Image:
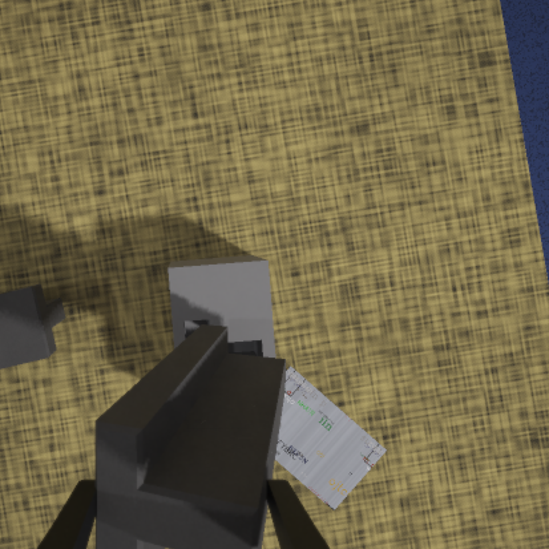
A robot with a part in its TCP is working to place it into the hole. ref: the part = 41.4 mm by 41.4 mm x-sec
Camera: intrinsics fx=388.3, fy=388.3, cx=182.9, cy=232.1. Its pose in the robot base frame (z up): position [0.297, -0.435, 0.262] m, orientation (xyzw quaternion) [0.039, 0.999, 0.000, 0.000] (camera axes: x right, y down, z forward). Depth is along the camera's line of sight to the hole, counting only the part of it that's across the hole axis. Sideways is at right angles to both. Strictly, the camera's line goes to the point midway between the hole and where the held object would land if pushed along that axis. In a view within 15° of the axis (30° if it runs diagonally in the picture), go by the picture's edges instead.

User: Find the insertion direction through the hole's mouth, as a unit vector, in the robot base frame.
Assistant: [0.00, 0.00, -1.00]
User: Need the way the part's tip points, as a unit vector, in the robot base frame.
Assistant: [-0.31, 0.01, -0.95]
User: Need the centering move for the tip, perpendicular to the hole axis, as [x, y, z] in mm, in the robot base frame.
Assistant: [6.7, -0.1, 0.0]
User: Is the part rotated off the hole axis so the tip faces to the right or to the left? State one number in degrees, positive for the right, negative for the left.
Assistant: 17
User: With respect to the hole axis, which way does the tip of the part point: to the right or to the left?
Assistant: Right
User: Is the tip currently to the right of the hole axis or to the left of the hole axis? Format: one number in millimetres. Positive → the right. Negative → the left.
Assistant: 6.4
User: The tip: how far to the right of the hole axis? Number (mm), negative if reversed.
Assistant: 6.4
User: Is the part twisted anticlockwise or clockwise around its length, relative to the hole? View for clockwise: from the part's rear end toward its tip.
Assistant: Clockwise
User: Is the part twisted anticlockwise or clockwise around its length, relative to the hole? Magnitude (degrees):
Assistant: Clockwise, 4 degrees
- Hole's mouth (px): [224, 356]
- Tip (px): [242, 368]
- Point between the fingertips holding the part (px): [183, 488]
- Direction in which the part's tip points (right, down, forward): [0.31, -0.01, 0.95]
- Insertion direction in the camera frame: [0.00, 0.00, 1.00]
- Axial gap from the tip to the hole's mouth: 19.9 mm
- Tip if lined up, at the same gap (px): [229, 369]
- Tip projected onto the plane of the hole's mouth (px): [237, 355]
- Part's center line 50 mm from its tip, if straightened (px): [263, 415]
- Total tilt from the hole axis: 18 degrees
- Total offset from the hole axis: 6.7 mm
